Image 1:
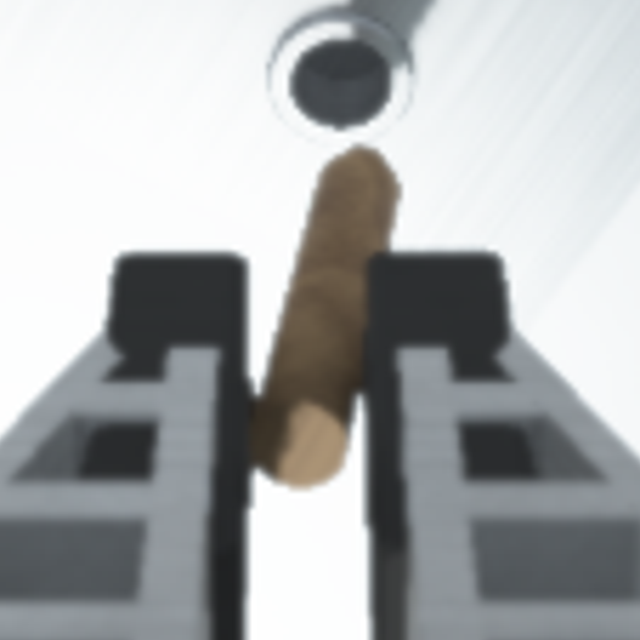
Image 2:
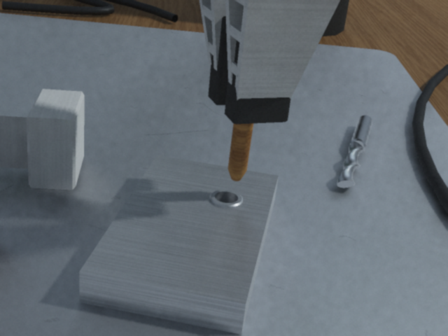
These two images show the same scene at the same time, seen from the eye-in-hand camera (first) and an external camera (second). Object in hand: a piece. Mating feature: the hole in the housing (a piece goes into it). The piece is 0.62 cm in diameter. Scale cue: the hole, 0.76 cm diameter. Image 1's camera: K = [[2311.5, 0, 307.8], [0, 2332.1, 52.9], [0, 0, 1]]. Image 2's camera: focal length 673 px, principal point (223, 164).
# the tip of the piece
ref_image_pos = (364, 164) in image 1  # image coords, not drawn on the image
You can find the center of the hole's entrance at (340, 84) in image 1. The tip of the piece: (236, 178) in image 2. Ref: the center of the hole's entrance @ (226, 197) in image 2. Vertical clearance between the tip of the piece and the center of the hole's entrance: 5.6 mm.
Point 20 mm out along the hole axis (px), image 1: (336, 233)
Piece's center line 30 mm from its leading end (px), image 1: (306, 406)
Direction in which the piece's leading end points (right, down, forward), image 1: [0.14, -0.43, 0.89]
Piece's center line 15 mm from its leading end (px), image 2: (241, 138)
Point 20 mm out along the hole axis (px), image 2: (232, 140)
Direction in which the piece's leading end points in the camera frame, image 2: [-0.10, 0.83, 0.54]
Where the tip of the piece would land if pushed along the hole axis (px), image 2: (234, 193)
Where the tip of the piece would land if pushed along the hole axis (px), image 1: (364, 125)
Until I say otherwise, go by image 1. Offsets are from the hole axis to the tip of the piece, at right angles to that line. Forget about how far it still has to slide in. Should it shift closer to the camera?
Yes
